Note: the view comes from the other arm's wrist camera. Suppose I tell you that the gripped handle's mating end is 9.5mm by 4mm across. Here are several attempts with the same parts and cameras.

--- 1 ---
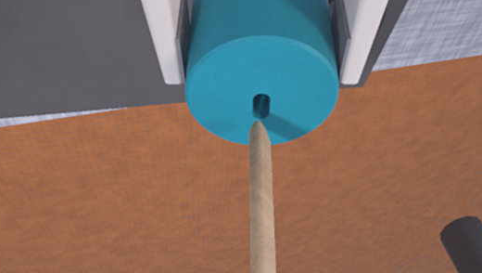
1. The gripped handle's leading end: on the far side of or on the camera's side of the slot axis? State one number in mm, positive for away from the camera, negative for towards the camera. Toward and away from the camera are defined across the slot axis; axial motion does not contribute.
4
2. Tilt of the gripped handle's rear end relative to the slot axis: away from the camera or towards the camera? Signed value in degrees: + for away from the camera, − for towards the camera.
-1
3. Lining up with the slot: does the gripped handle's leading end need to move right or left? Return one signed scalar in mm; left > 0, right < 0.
-1
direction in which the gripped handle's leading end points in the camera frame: [-0.01, -0.88, 0.47]
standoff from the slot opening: 4 mm

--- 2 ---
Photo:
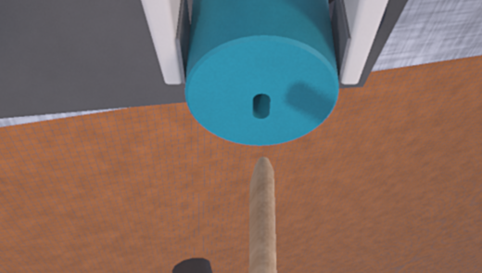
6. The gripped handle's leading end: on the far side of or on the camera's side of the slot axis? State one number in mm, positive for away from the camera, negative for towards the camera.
-12
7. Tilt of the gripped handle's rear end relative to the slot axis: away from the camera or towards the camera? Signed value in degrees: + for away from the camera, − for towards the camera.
0
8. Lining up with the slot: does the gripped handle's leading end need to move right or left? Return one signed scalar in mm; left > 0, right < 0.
0
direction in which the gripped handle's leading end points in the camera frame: [0.01, -0.88, 0.47]
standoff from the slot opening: 29 mm
